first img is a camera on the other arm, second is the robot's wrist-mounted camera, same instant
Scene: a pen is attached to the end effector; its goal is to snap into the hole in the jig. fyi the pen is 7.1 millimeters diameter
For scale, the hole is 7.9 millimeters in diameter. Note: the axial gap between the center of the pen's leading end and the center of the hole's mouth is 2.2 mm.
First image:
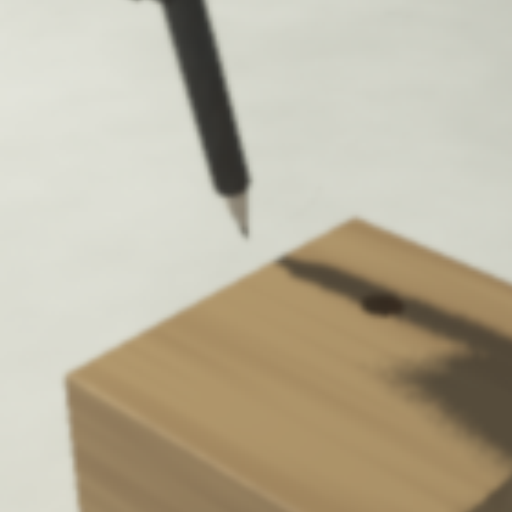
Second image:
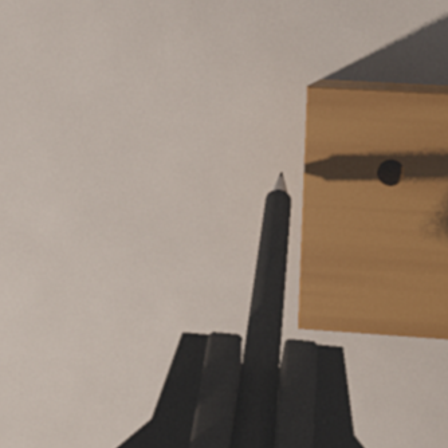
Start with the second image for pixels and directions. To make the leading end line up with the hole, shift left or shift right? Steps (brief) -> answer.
Leading end at (281,172), hole at (390,172)
Gap along the axis ≈ 2.2 mm
Pushed straight in, it lands at (282,171)
Its miss has a component of 108.3 px left
Scale that way ≈ 3.49 px/mm
Offset = 108.3 / 3.49 = 31.0 mm
Answer: Right
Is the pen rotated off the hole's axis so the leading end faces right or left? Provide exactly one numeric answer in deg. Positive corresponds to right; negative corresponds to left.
-3
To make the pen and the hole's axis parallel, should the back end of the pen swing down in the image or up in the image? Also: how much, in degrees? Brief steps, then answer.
Leading end at (281,172)
50 mm back along its center line: (268,292)
If it were straight, that would be at (249,219)
The difference has a component of 76.9 px down in the image
At about 4.55 px/mm, that's 76.9 / 4.55 = 16.9 mm
Its back end leans asin(16.9 / 50) = 20° that way, so its leading end points up in the image
Answer: Up, 20°
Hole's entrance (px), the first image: (381,305)
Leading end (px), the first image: (246,238)
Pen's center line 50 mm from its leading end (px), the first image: (189,26)
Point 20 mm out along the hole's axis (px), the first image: (387,203)
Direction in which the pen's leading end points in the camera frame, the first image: [0.19, 0.58, 0.79]
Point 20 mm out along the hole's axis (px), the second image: (394,187)
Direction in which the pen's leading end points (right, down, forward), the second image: [0.00, -0.58, 0.82]
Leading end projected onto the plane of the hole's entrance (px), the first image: (246,248)
